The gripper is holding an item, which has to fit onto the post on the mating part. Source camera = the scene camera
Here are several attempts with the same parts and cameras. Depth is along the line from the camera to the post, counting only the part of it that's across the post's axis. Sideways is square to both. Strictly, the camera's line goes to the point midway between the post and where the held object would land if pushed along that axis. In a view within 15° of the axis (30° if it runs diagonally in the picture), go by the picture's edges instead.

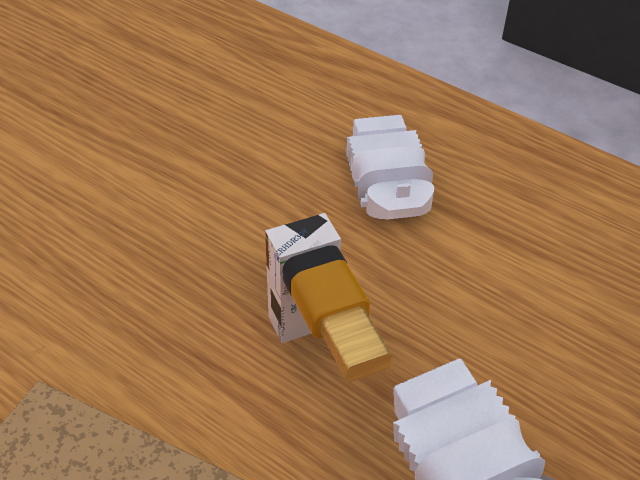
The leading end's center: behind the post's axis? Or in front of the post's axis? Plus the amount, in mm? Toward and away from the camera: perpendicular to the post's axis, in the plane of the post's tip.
In front, 4.1 mm
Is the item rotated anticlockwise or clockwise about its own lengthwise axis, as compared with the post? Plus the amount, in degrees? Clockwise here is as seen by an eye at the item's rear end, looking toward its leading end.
Anticlockwise, 7°
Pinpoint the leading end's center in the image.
(427, 385)
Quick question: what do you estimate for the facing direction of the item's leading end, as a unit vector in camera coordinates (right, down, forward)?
[-0.39, -0.67, 0.63]
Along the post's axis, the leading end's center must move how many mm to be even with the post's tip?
17.4 mm

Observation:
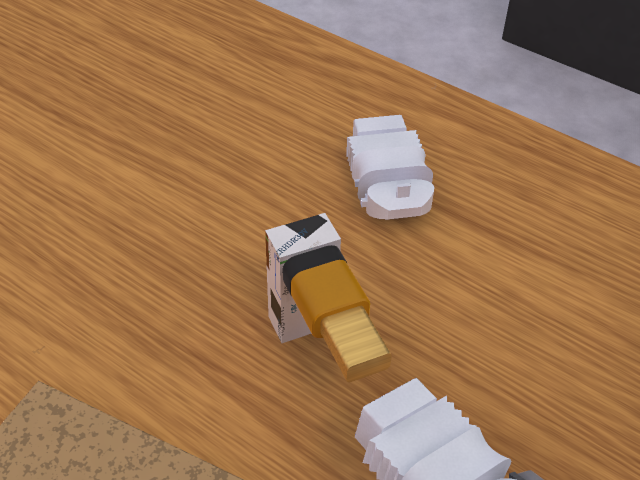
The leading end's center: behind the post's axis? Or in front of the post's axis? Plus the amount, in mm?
Behind, 4.8 mm
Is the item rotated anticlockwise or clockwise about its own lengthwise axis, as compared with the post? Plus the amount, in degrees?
Clockwise, 9°
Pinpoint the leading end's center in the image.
(385, 407)
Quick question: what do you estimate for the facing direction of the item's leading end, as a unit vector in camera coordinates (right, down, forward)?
[-0.60, -0.59, 0.54]
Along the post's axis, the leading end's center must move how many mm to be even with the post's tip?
12.0 mm

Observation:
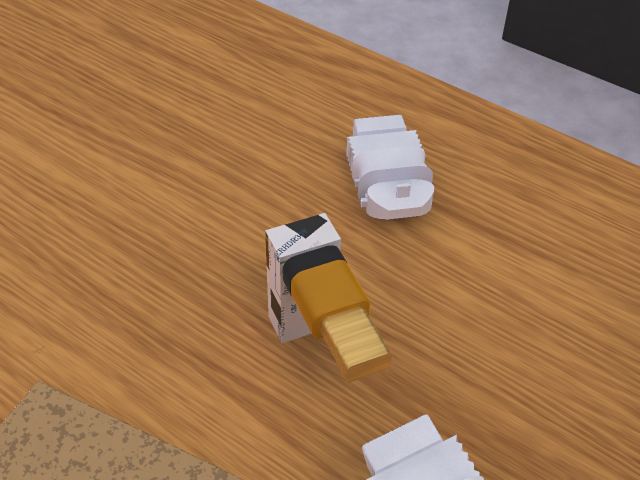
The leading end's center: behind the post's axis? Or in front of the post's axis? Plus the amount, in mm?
Behind, 8.6 mm
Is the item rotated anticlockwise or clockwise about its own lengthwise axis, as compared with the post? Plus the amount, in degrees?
Anticlockwise, 12°
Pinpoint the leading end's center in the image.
(396, 440)
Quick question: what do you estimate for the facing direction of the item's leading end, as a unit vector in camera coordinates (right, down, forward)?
[-0.39, -0.67, 0.63]
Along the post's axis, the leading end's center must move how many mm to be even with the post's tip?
21.8 mm

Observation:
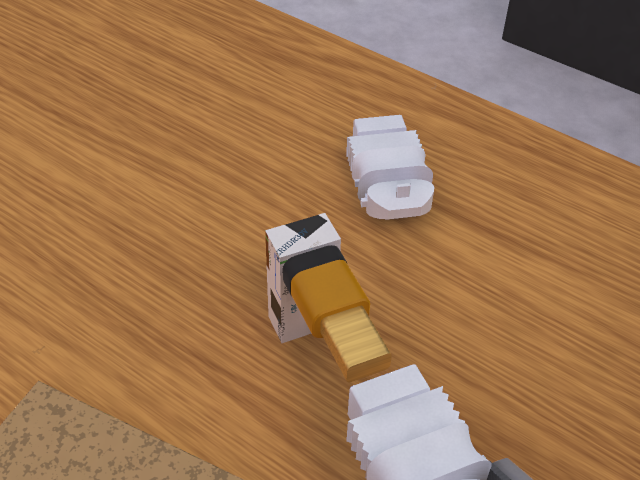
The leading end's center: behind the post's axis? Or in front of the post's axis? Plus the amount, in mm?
0.0 mm
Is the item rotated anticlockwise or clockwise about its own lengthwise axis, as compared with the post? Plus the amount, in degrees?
0°
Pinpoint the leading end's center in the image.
(381, 389)
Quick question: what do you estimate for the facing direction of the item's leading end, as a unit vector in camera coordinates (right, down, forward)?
[-0.39, -0.67, 0.63]
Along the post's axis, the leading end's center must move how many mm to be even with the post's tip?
8.5 mm

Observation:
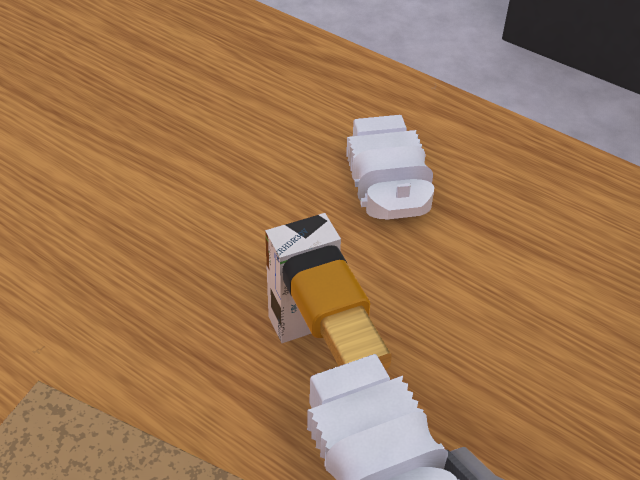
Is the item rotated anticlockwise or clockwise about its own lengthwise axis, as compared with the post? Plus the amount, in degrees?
0°
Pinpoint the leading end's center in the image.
(342, 378)
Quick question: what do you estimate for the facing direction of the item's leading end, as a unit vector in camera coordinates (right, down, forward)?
[-0.39, -0.68, 0.62]
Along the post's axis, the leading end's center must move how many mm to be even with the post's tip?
0.2 mm

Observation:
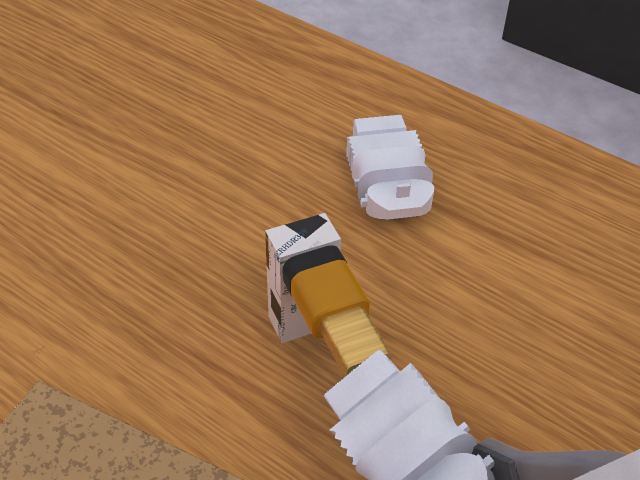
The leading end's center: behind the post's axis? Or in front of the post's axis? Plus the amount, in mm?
In front, 1.6 mm
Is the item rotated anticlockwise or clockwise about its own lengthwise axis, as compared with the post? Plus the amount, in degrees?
Anticlockwise, 27°
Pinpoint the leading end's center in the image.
(359, 380)
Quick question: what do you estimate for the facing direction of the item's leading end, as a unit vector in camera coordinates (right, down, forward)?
[-0.50, -0.62, 0.60]
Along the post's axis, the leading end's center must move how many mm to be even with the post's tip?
3.0 mm

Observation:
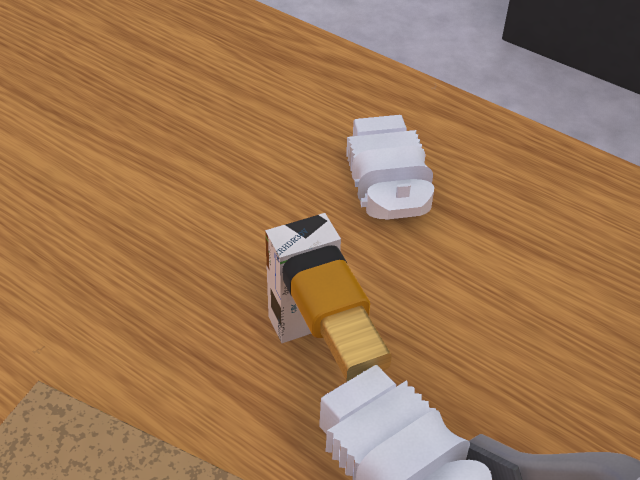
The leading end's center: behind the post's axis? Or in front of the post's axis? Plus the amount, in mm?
Behind, 3.2 mm
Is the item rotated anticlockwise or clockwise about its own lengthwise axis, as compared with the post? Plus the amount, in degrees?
Clockwise, 2°
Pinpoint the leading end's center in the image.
(347, 395)
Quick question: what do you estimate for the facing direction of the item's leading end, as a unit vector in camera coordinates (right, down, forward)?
[-0.60, -0.56, 0.57]
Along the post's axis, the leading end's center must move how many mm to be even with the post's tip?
3.0 mm

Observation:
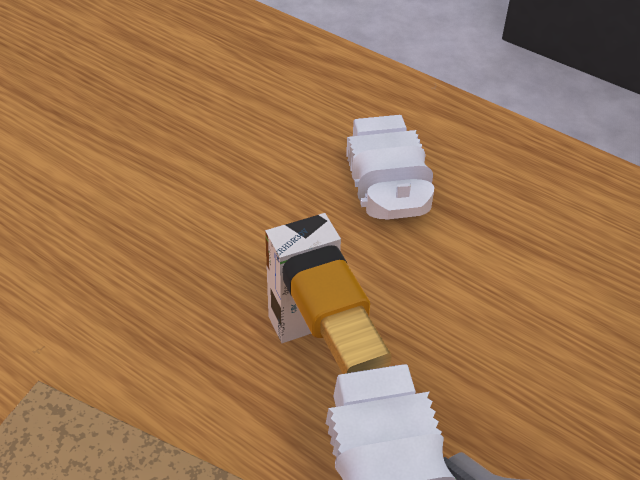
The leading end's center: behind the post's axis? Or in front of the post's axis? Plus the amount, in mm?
Behind, 1.2 mm
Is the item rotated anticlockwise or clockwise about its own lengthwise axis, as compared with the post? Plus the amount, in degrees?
Clockwise, 1°
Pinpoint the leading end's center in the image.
(369, 380)
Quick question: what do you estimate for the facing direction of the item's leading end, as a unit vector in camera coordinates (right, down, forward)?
[-0.20, -0.81, 0.56]
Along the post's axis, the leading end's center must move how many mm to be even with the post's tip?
3.3 mm
